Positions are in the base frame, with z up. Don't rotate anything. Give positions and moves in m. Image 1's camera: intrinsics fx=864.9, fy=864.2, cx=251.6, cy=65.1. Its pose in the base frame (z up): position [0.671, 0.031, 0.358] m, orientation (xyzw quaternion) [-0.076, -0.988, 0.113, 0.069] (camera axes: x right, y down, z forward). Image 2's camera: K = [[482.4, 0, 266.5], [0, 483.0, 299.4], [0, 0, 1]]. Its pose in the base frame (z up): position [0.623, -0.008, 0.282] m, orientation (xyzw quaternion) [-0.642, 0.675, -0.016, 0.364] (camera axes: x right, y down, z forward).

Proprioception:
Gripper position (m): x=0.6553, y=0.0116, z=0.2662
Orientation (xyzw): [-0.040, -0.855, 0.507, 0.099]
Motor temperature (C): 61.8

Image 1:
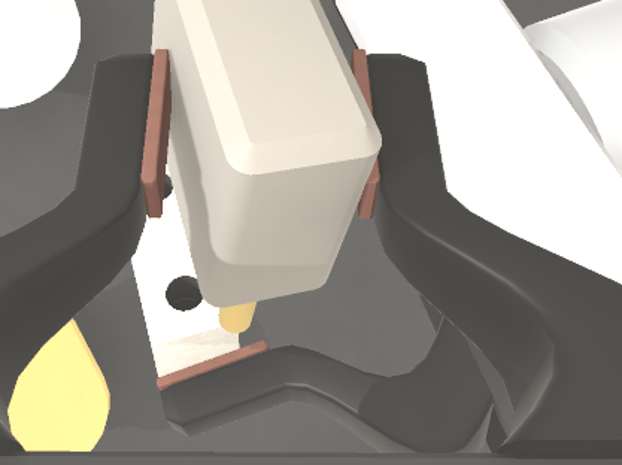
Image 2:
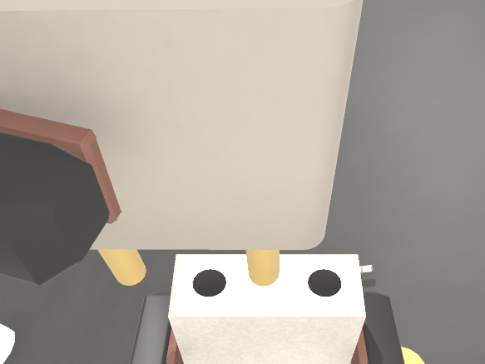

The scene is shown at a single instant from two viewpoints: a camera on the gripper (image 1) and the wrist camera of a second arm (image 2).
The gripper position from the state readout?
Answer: x=0.6553, y=0.0116, z=0.2662
